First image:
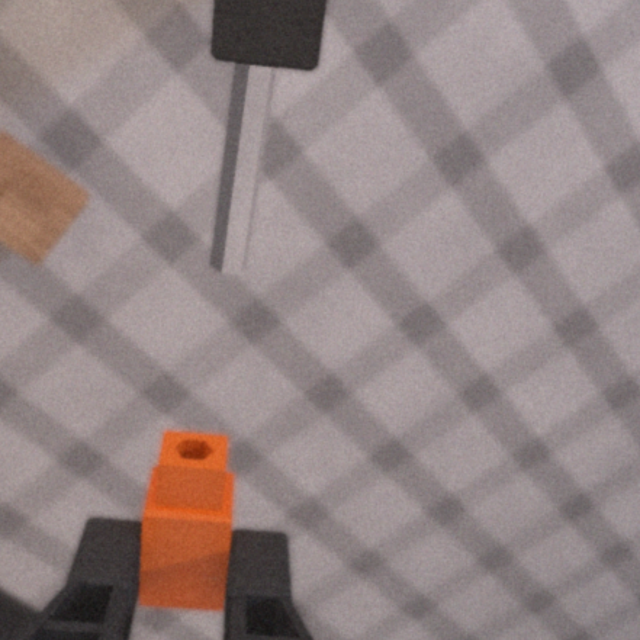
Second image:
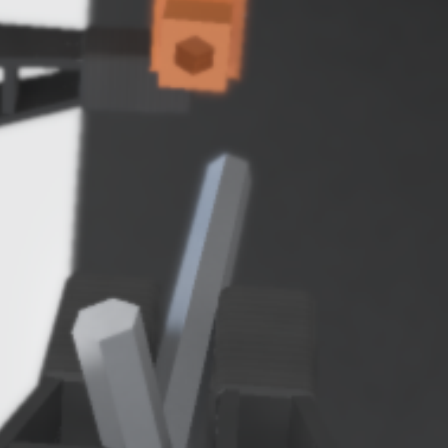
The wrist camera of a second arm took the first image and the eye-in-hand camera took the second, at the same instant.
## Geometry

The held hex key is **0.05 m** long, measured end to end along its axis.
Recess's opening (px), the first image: (194, 449)
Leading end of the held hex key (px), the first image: (227, 268)
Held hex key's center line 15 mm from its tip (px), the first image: (244, 149)
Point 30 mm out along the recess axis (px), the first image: (210, 232)
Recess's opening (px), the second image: (194, 55)
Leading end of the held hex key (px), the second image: (230, 171)
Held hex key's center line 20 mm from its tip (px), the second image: (203, 284)
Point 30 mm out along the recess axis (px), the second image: (174, 177)
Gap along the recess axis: 23.6 mm
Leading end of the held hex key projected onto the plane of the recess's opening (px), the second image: (238, 77)
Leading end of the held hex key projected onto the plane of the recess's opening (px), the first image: (213, 428)
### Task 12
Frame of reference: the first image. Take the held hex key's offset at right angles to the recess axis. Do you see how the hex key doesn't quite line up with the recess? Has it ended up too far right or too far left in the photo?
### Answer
It's ended up too far right.
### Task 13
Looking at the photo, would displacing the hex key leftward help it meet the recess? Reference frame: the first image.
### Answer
Yes
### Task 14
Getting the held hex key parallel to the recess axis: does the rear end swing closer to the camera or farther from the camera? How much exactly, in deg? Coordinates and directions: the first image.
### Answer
4.4 degrees farther
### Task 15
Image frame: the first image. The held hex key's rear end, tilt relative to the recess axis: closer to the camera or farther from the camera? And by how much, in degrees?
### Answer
4.4 degrees closer
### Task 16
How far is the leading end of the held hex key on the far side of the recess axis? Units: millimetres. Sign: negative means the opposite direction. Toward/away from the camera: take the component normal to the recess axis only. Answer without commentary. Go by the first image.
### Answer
5.4
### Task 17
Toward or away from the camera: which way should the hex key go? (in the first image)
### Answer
Toward the camera
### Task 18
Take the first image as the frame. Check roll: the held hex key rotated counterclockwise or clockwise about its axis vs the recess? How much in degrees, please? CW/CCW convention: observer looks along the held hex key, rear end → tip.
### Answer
13.5 degrees counterclockwise
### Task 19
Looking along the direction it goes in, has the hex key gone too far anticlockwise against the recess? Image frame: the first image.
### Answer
Yes
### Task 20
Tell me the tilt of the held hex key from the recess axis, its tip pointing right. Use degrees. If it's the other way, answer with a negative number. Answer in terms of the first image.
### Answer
-2.6
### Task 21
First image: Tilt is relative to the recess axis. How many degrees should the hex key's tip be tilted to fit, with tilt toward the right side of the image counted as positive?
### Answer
2.6°
